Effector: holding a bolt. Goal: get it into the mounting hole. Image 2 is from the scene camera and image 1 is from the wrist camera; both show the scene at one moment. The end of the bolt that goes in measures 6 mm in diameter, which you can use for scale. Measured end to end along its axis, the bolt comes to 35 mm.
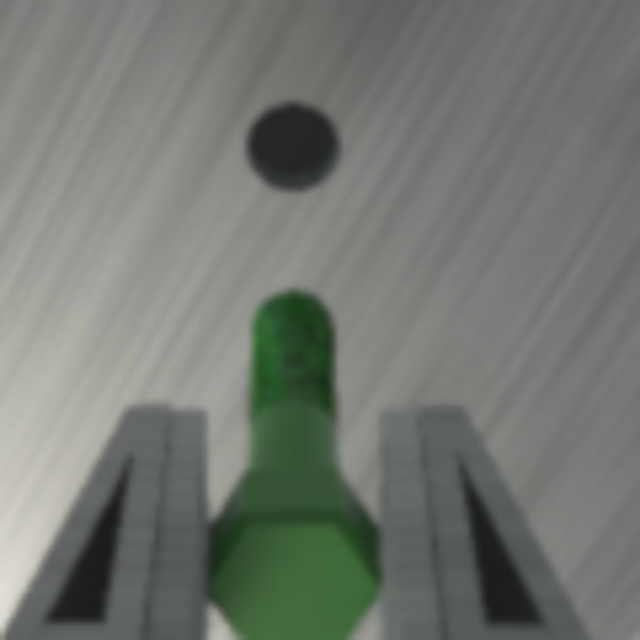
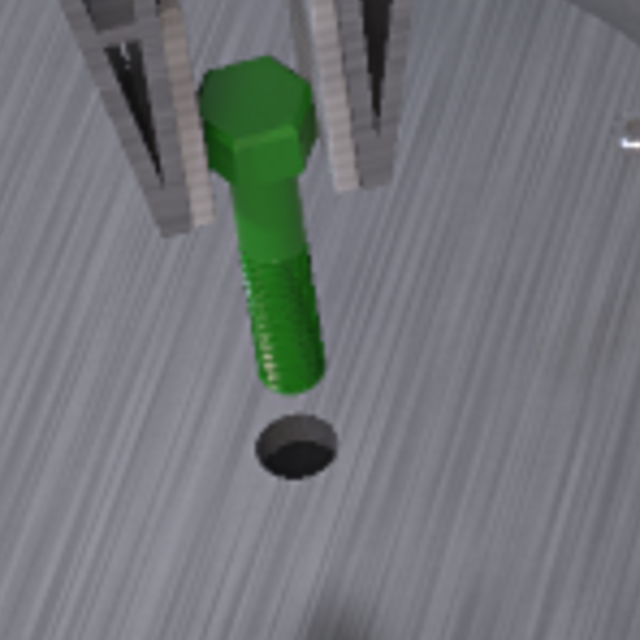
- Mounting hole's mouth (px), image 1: [293, 147]
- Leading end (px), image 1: [292, 325]
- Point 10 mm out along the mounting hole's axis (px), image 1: [293, 194]
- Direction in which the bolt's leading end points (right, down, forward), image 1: [0.11, -0.45, 0.88]
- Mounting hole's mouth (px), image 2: [296, 446]
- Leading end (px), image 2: [292, 370]
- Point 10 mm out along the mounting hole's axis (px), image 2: [285, 374]
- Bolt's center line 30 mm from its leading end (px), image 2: [256, 135]
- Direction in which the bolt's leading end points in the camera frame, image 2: [0.12, 0.70, 0.70]
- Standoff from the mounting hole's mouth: 18.3 mm
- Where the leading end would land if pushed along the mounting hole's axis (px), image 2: [312, 503]
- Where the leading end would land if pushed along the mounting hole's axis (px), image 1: [292, 227]

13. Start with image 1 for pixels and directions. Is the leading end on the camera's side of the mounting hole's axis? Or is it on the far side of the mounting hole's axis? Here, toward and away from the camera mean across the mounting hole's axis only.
Far side

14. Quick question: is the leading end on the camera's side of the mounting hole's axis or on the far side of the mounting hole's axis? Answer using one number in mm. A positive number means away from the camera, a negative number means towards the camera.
6.7
